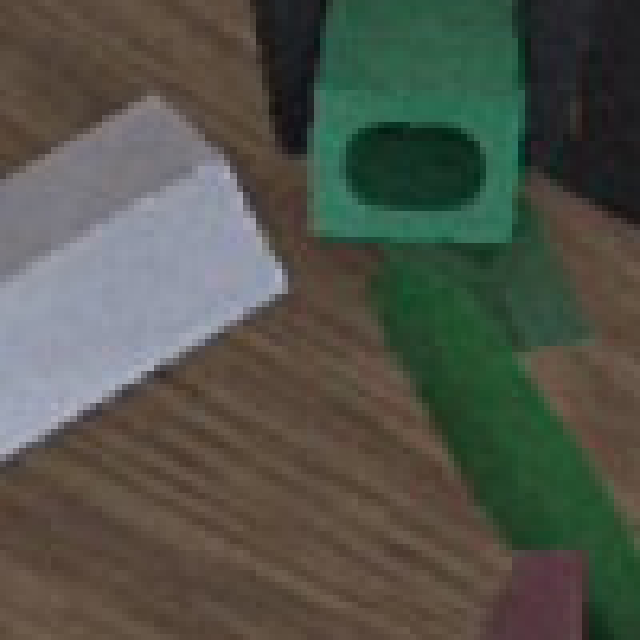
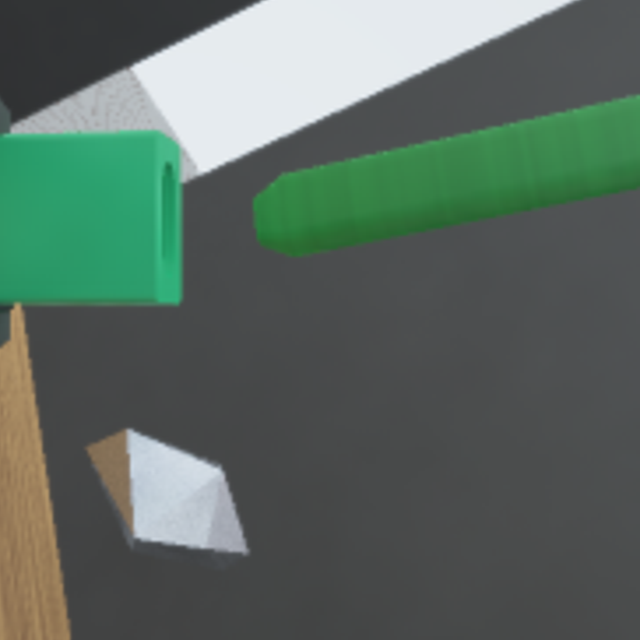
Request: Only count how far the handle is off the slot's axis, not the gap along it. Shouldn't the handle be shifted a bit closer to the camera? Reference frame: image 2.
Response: Yes

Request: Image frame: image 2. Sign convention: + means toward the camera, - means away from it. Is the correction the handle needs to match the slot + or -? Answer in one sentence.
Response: The correction is +.

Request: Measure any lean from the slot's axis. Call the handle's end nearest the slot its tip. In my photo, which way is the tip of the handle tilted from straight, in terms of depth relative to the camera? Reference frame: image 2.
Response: Away from the camera

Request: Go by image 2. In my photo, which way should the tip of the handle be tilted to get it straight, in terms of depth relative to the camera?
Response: Toward the camera

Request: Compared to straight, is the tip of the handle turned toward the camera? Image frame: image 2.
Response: No

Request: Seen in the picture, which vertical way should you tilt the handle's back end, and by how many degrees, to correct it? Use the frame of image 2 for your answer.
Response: Down, 11°

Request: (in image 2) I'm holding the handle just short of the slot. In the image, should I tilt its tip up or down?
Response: Up
